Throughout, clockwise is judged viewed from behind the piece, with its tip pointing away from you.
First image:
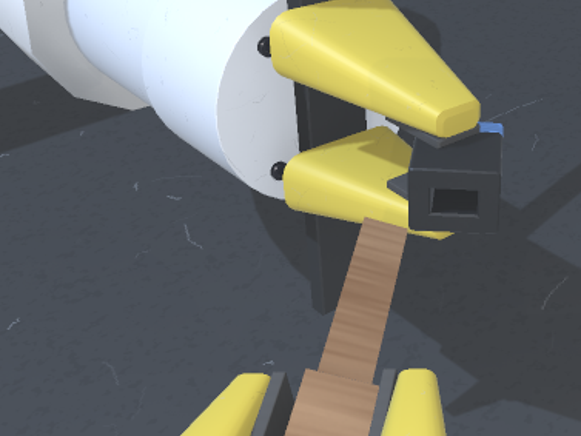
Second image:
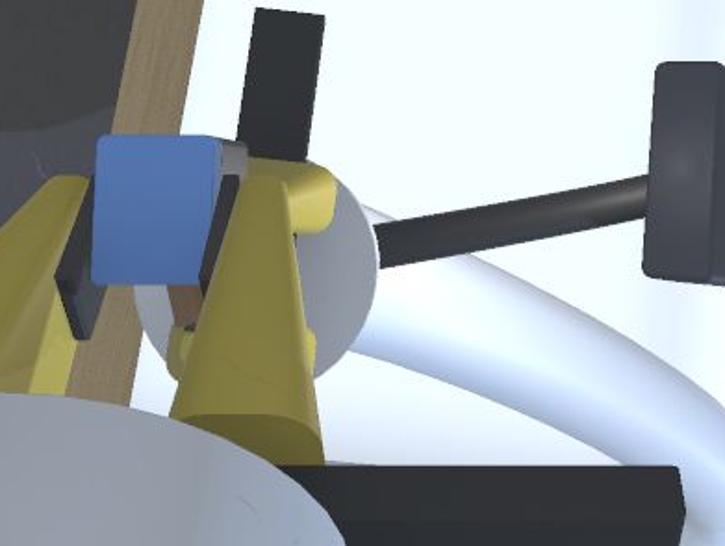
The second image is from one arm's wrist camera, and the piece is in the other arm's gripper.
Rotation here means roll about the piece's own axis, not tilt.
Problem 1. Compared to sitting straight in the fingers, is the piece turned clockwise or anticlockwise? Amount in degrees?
22 degrees clockwise
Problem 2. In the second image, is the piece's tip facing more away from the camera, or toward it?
toward
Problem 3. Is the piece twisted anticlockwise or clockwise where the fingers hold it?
clockwise
